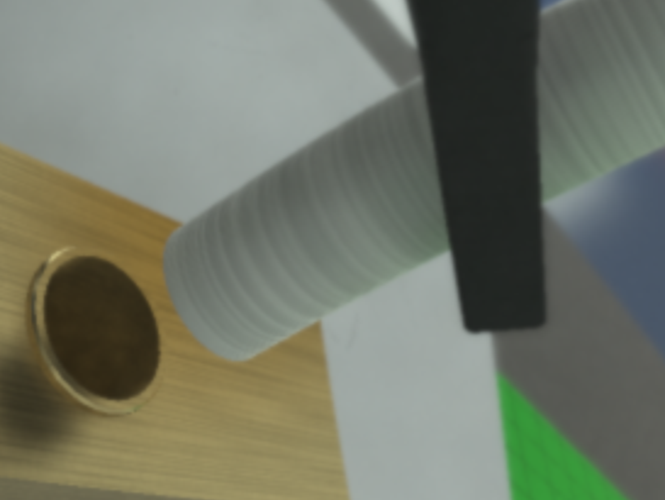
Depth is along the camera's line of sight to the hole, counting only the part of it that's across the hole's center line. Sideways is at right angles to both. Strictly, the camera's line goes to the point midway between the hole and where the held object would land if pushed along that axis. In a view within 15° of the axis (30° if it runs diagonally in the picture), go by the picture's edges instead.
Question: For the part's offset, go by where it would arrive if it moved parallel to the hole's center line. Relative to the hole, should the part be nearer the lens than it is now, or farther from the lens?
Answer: Nearer

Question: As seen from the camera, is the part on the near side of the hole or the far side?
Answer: far

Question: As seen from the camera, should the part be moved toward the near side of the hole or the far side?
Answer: near

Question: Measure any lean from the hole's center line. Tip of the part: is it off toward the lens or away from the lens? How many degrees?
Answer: Toward the lens, 4°

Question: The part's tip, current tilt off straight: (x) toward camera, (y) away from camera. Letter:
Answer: x

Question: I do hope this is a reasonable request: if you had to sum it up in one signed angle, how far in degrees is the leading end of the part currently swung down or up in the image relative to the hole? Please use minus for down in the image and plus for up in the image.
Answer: -3°

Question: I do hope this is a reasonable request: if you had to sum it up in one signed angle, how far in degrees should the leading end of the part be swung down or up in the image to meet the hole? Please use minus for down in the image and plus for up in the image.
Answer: +3°

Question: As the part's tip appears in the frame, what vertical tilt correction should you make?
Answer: Tip tilted up

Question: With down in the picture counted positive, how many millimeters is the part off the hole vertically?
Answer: 3 mm

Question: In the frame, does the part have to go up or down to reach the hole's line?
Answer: It has to go up in the frame.
